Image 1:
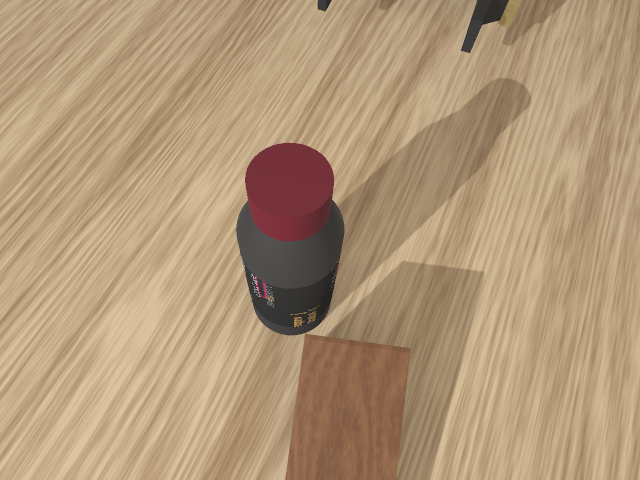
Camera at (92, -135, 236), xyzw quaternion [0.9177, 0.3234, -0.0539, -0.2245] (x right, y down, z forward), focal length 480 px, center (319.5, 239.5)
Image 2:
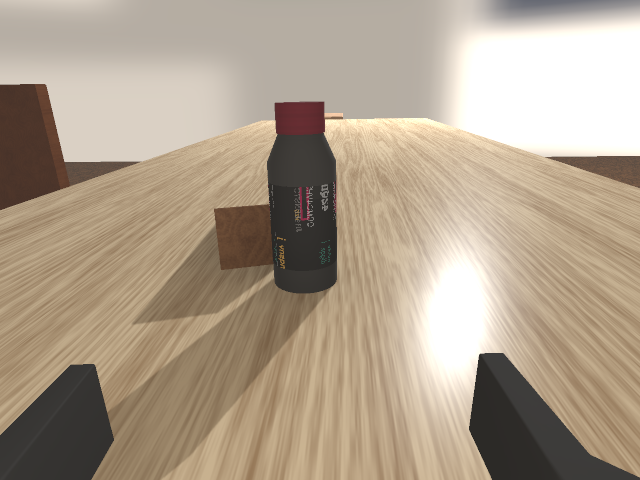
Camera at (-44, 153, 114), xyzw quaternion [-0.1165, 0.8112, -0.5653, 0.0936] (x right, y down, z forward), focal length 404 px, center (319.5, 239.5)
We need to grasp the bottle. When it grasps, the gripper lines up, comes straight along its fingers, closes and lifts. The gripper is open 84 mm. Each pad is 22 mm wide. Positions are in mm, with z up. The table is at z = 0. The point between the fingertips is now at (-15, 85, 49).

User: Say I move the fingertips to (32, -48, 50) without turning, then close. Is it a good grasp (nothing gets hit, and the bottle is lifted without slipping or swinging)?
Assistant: No.
